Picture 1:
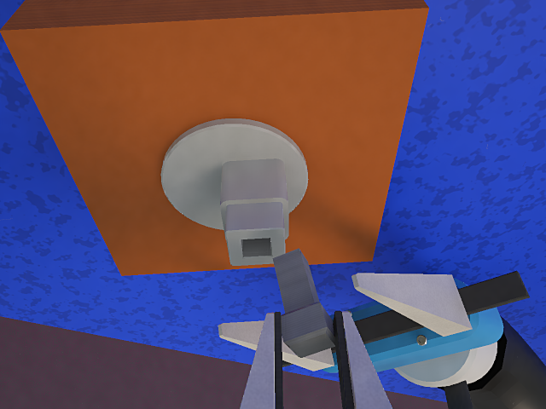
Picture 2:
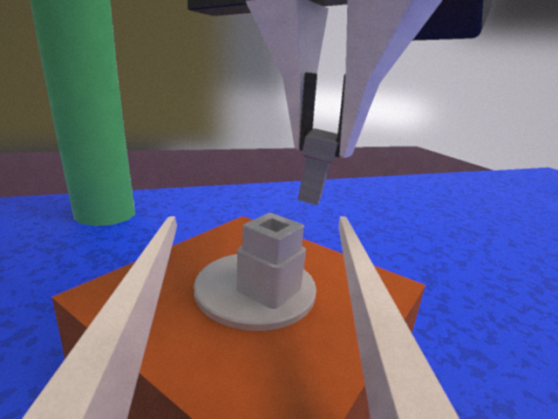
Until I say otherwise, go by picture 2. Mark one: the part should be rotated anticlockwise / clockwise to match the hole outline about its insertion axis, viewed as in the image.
clockwise
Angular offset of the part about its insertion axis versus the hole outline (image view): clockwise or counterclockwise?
counterclockwise
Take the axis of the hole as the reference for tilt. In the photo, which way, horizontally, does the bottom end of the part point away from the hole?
Left
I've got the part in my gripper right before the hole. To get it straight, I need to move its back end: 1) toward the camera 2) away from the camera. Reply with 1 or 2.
2
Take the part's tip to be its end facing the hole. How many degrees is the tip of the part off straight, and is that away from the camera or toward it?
6°, away from the camera
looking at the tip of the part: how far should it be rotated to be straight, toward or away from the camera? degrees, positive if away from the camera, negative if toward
-6°
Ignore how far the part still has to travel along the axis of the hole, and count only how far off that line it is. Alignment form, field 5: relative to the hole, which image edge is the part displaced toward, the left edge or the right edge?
Right edge
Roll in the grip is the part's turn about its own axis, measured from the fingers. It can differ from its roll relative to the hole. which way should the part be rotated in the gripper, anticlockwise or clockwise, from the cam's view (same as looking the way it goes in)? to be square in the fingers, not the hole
clockwise
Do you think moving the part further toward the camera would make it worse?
No
